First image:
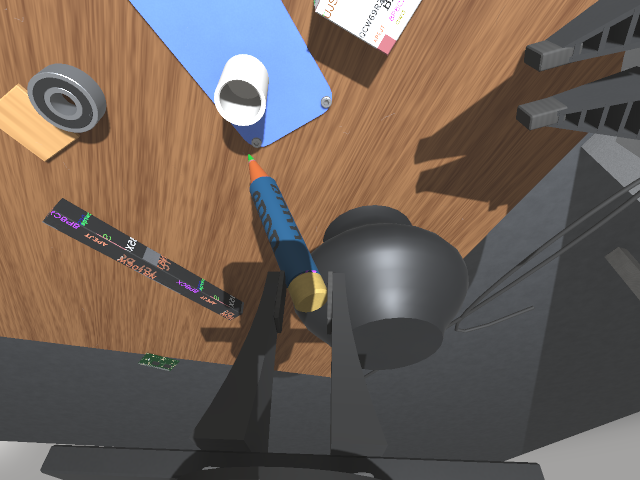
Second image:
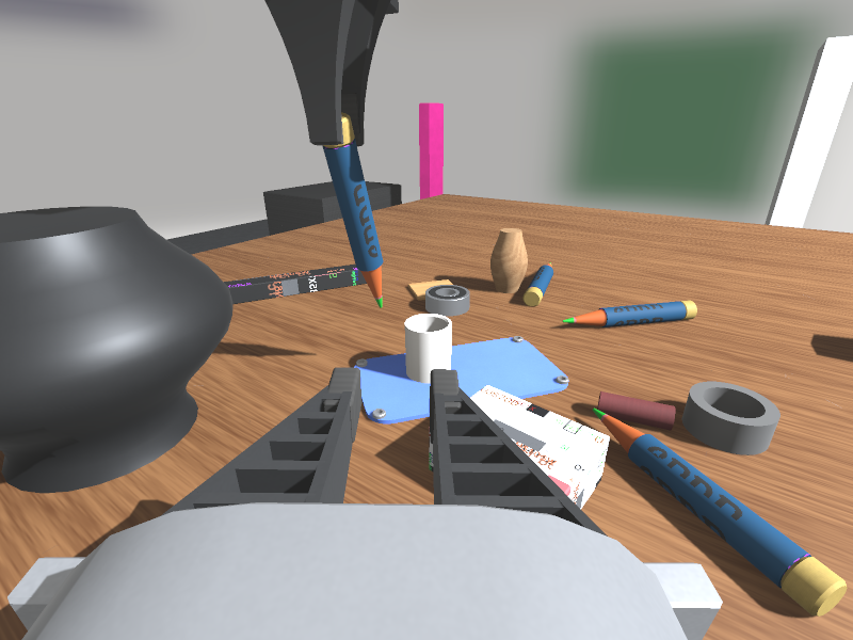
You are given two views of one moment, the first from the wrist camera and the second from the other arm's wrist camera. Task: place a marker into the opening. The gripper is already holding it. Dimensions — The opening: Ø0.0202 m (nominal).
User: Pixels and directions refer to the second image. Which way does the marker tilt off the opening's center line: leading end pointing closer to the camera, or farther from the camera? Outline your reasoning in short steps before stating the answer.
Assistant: If it were straight, the marker would be seen about 68° from end-on
It's seen about 51° from end-on
Its tail end leans 68 - 51 = 17° closer to the camera, so its leading end points farther from the camera
Final answer: Farther
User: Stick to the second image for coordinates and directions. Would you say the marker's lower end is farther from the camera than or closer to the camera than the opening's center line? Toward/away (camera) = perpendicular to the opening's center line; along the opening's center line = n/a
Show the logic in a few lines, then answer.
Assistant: The second image: leading end at [380, 307], opening at [428, 322]
The first image: leading end at [249, 155], opening at [240, 102]
Let g be the gap along the axis, d the offset away from the second image's camera, and s the offset to the right in the second image
s ≈ -24.9 mm
In the second image it looks 8.5 mm out along the axis: 0.91 g + 0.42 d + 0.02 s = 8.5
In the first image it looks 11.0 mm across the axis (right is positive): -0.78 d - 0.62 s = 11.0
Solving: g = 7.3 mm, d = 5.7 mm
Final answer: Farther
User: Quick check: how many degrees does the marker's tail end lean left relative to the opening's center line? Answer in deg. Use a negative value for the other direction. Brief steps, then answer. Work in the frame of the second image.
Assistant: Leading end at [380, 307]
50 mm back along its center line: [359, 224]
If it were straight, that would be at [375, 212]
The difference has a component of 14.4 px left
At about 2.13 px/mm, that's 14.4 / 2.13 = 6.8 mm
Its tail end leans asin(6.8 / 50) = 8° that way, so its leading end points right
Final answer: +8
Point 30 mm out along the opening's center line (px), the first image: [232, 132]
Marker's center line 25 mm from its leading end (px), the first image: [261, 183]
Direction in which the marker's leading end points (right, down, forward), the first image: [-0.36, -0.70, 0.62]
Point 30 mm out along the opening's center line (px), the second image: [427, 268]
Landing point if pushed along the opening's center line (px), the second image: [381, 319]
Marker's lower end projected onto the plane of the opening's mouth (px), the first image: [250, 148]
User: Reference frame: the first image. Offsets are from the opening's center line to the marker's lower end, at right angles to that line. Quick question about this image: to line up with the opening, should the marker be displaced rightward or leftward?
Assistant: It should be displaced leftward.
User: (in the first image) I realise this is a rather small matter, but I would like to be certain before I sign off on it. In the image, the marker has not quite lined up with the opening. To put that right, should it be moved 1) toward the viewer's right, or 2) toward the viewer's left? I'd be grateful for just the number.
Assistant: 2
